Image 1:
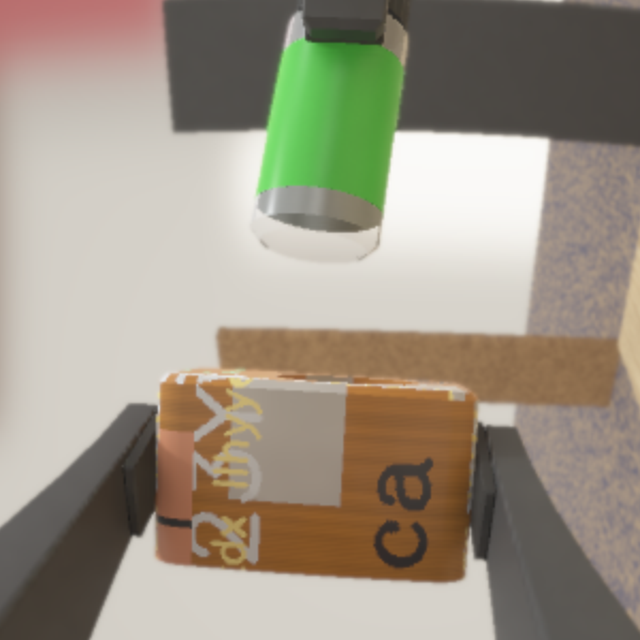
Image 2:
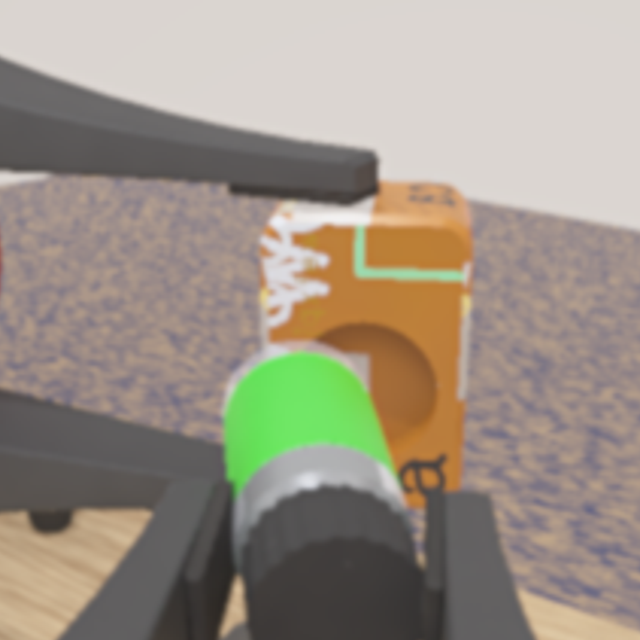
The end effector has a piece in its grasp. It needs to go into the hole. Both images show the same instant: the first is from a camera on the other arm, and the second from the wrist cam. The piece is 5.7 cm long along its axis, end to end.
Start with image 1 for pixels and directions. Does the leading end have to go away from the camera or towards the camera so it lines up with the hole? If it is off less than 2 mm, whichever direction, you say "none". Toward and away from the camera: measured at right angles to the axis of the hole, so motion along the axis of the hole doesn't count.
away
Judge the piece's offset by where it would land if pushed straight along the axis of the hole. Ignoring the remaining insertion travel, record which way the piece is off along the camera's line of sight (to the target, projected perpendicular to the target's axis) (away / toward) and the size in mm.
Toward, 9 mm
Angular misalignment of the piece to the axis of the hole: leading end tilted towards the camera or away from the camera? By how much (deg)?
towards, 11°
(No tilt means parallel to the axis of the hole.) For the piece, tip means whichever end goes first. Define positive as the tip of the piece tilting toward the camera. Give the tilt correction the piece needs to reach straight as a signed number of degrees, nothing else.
-11
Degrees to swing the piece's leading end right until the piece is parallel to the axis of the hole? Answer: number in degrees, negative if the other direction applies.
4
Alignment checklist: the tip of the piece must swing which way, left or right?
right
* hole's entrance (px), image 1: (347, 379)
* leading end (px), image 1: (313, 247)
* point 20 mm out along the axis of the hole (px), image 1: (354, 271)
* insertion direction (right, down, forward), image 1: [-0.06, 0.99, 0.08]
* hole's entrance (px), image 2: (363, 394)
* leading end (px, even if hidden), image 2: (295, 403)
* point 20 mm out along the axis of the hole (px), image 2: (356, 439)
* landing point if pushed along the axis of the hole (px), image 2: (309, 354)
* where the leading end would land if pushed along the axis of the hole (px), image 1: (304, 379)
